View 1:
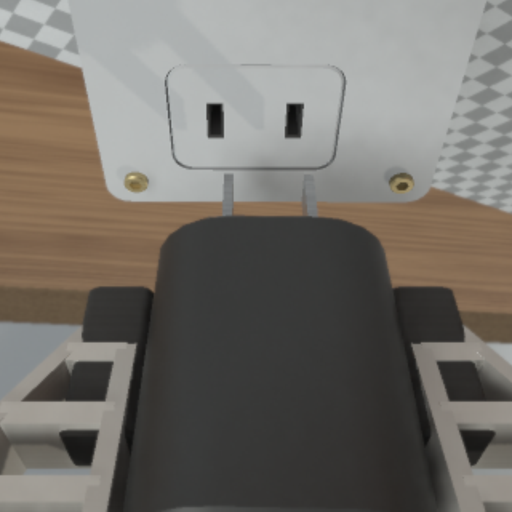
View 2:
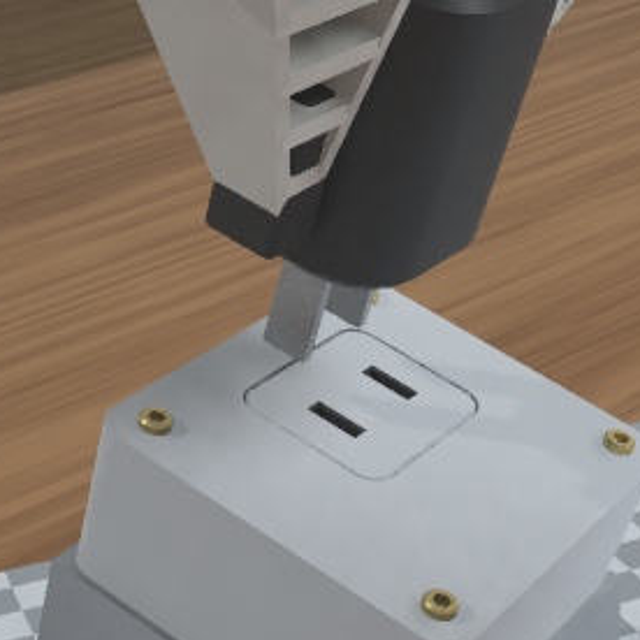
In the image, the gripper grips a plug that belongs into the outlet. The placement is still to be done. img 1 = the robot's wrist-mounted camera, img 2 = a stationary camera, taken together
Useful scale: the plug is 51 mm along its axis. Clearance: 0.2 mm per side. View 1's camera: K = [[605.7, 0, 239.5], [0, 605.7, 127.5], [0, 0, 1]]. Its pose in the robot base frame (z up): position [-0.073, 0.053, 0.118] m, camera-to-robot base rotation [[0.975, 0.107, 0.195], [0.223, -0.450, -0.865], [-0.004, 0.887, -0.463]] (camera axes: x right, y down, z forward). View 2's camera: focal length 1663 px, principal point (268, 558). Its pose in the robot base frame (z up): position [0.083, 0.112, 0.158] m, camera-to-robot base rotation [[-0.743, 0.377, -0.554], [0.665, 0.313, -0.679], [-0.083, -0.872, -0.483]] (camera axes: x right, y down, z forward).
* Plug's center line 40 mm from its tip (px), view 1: (275, 445)
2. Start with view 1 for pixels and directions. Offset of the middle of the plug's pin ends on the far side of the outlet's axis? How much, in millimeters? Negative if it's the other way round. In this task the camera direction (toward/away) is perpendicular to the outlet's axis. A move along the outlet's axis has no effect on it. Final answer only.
8.5
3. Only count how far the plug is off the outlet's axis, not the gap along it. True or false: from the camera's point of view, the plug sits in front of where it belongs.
False
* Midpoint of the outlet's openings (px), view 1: (254, 121)
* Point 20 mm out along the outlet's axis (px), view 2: (406, 268)
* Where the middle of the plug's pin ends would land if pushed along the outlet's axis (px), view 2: (302, 375)
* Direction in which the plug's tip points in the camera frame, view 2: [-0.22, 0.74, 0.64]
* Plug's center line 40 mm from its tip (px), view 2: (401, 37)
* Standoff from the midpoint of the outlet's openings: 6.5 mm
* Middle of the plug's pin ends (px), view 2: (313, 334)
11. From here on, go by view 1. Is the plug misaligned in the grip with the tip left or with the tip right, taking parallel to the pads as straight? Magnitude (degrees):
Right, 1°
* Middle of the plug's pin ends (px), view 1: (268, 186)
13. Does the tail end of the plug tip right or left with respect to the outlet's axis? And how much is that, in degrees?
Left, 1°
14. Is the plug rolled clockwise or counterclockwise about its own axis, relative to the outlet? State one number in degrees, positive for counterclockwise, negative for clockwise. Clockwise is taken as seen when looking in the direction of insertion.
0
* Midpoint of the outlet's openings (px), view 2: (363, 400)
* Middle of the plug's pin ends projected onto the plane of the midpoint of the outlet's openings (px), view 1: (267, 158)
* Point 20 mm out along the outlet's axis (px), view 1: (256, 216)
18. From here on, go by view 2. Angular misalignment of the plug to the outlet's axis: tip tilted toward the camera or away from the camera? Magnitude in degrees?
Toward, 1°
